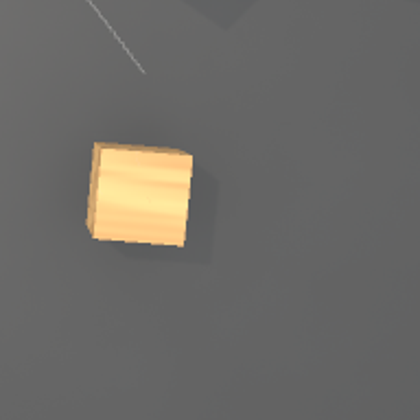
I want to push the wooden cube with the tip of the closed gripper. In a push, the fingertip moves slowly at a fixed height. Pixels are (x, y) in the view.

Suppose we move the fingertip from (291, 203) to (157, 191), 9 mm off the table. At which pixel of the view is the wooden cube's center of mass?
(137, 191)

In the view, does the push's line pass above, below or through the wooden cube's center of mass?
Through it

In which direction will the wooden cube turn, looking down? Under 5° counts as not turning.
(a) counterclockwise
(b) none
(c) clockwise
b
